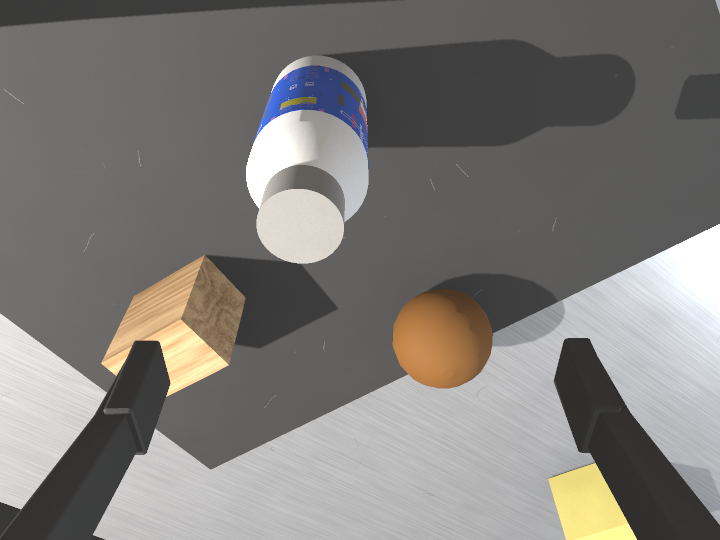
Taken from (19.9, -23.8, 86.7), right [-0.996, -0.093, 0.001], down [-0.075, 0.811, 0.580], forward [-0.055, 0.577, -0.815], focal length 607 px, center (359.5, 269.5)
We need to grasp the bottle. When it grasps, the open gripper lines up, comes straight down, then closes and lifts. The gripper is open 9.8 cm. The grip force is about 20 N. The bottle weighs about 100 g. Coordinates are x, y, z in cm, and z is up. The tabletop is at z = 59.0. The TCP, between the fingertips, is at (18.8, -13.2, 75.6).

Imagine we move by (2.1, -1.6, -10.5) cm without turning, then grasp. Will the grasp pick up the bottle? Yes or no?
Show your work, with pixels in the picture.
Open fingertips: (177, 131) and (439, 129)
Their height above the table: 6.2 cm
Way in: clear.
The fingers overlap it by 4.9 cm from their tips.
Width at the pads: 4.2 cm
Once gripped, the pads press on it about 10° from head-on.
Weight: about 100 g
Center of mass: (312, 146), 1.2 cm horizontally from the middle of where it's gripped
The pads can hold that.
Answer: Yes
